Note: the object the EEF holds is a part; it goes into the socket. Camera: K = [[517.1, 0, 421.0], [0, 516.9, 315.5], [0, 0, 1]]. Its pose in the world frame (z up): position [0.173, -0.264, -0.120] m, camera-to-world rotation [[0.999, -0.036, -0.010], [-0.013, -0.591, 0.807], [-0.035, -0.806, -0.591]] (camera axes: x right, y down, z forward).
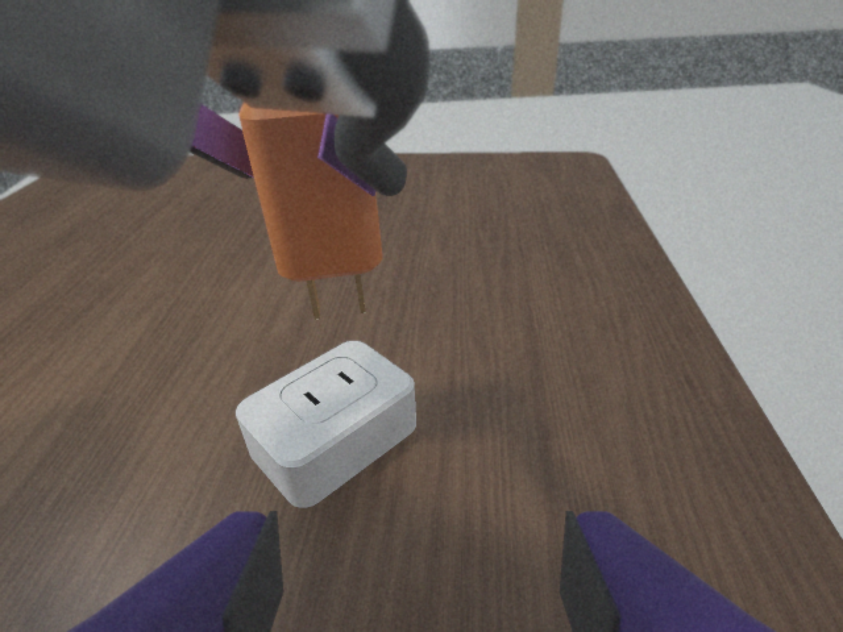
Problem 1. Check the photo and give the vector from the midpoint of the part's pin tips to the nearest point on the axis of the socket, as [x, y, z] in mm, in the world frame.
[-6.6, -2.6, 0.0]
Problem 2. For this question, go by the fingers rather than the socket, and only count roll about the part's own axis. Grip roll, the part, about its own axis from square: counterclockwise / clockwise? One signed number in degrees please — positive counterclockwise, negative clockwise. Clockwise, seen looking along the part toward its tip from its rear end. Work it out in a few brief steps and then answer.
Across its tip, its midline runs from [314, 314] to [365, 307]
Square in the fingers, that would run from [318, 306] to [362, 315]
So it's rolled about 30° counterclockwise
Answer: +30
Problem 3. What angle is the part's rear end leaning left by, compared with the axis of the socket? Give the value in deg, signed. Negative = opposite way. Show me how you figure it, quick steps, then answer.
Tip at [340, 310]
50 mm back along its center line: [308, 131]
If it were straight, that would be at [311, 130]
The difference has a component of 3.4 px left
At about 4.49 px/mm, that's 3.4 / 4.49 = 0.8 mm
Its rear end leans asin(0.8 / 50) = 1° that way, so its tip points right
Answer: +1
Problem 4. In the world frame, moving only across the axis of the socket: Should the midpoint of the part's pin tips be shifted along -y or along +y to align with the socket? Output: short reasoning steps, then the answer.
Move right ≈ -7.0 mm, along [0.97, 0.23, 0.00]
Move to the far side ≈ -1.0 mm, along [-0.23, 0.97, 0.00]
y: -7.0 × 0.23 + -1.0 × 0.97 = -2.6 mm
Answer: -y
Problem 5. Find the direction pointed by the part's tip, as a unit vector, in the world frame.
[0.01, 0.00, -1.00]
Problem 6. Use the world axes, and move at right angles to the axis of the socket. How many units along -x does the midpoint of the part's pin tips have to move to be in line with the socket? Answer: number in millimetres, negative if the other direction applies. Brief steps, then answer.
Move right ≈ -7.0 mm, along [0.97, 0.23, 0.00]
Move to the far side ≈ -1.0 mm, along [-0.23, 0.97, 0.00]
x: -7.0 × 0.97 + -1.0 × -0.23 = -6.6 mm
Answer: +6.6
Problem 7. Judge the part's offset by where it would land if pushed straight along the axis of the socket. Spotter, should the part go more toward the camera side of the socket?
Yes
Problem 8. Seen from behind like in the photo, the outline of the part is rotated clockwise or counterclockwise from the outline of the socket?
clockwise
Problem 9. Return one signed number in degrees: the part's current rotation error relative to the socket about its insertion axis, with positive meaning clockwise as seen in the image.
34
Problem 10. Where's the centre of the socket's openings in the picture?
[329, 387]
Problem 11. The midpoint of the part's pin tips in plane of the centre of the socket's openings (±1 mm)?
No
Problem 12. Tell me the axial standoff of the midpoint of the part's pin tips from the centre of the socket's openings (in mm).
27.2
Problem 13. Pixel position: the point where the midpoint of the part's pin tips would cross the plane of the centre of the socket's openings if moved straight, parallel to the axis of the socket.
[351, 381]
